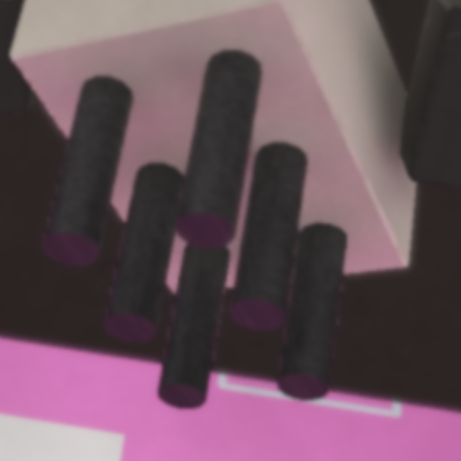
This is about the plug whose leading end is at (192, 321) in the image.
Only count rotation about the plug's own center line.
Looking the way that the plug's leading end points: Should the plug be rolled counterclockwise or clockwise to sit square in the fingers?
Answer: counterclockwise

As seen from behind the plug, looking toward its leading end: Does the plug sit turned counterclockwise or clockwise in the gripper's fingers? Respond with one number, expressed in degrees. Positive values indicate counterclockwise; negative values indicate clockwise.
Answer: -28

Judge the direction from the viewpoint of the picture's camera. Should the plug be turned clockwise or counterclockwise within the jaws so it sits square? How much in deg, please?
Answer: clockwise, 28 degrees

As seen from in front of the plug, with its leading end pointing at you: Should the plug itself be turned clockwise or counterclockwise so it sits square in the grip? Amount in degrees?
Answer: clockwise, 28 degrees

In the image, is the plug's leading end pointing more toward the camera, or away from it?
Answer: toward
